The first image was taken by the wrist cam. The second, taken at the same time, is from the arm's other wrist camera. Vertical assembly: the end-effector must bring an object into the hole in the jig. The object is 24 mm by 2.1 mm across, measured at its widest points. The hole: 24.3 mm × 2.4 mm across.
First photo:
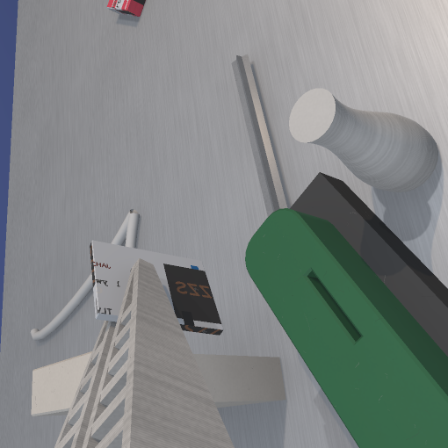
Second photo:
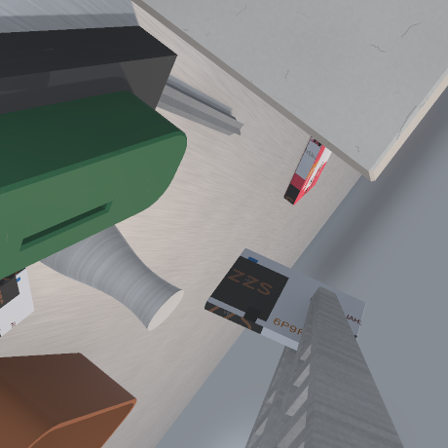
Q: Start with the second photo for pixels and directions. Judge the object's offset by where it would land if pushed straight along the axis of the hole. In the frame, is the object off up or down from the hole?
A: up

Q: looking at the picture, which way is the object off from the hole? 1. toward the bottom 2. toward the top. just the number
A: 2

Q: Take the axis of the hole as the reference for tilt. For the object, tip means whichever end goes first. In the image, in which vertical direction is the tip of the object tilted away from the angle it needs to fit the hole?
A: Down

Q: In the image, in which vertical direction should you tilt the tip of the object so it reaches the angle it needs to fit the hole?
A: Up

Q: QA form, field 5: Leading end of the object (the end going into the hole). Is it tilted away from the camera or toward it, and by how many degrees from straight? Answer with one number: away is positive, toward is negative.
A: -3°

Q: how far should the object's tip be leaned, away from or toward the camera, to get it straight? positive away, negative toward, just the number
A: +3°

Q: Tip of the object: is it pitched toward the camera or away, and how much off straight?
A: Toward, 3°
